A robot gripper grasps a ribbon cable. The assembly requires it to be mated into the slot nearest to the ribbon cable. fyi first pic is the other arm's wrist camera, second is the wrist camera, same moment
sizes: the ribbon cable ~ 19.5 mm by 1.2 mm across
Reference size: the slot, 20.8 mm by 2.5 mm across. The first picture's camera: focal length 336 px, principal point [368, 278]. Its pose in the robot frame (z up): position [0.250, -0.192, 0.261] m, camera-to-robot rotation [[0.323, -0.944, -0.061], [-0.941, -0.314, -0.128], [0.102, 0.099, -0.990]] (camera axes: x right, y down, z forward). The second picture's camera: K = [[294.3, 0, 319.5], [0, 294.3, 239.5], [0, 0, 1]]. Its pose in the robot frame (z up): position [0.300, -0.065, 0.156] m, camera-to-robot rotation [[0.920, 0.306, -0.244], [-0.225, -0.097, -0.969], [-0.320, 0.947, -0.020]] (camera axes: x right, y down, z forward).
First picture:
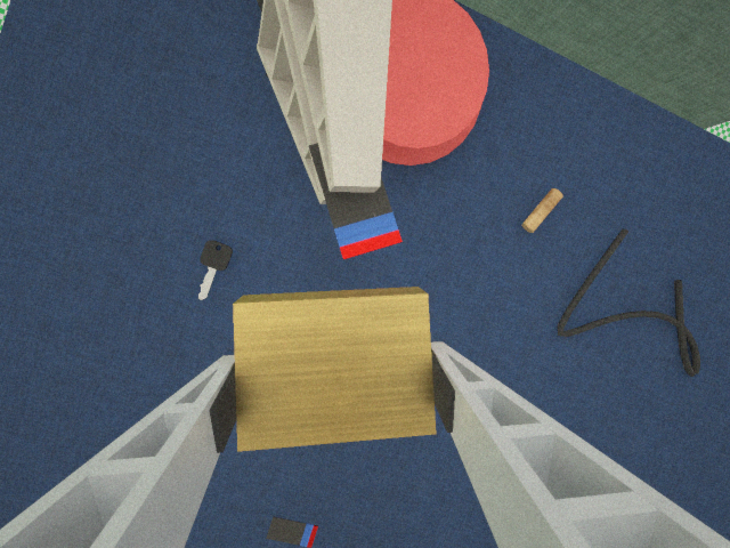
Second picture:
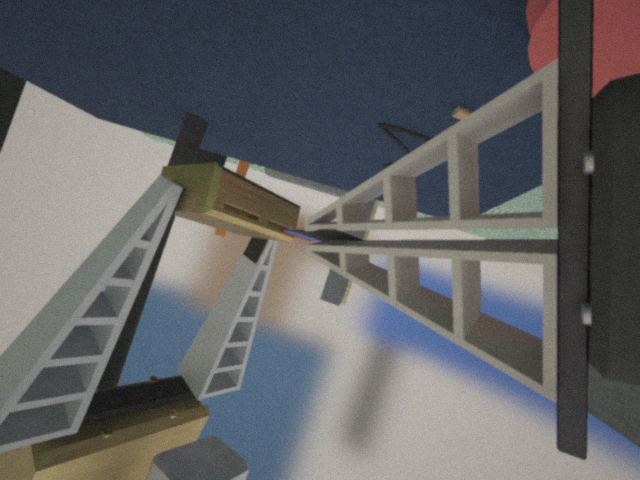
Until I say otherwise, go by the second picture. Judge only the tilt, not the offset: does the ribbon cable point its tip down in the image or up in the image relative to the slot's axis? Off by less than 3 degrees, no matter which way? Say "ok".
down
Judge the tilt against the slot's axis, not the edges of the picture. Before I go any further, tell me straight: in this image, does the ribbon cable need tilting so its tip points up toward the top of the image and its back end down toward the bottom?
Yes
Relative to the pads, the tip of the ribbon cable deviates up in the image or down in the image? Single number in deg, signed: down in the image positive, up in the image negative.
0.0
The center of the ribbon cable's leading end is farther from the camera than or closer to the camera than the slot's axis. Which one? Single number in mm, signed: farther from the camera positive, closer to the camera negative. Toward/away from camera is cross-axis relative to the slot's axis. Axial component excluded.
-2.4
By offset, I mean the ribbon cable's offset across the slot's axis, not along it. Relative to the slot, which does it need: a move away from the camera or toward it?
away
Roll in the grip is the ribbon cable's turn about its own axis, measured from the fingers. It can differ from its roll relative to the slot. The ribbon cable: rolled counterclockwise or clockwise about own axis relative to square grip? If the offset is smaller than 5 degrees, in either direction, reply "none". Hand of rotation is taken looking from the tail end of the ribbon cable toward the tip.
clockwise
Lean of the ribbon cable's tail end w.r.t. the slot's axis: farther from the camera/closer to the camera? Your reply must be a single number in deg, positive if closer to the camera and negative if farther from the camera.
13.9
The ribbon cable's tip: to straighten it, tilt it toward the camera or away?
Toward, by 13.9°.
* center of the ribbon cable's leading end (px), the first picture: [372, 250]
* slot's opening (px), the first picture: [379, 288]
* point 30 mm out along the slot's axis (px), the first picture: [374, 197]
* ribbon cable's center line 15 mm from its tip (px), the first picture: [358, 206]
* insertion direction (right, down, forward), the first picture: [0.05, 1.00, -0.05]
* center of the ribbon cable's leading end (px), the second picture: [295, 235]
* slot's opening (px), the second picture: [281, 227]
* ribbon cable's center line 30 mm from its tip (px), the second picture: [337, 236]
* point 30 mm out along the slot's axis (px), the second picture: [328, 232]
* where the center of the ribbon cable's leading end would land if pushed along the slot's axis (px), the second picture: [277, 232]
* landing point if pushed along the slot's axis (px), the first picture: [374, 288]
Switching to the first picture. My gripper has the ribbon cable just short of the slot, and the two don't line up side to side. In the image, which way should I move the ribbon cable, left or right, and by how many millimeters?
Right, 1.5 mm
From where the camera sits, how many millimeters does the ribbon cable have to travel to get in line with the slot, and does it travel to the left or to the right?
1.5 mm, to the right
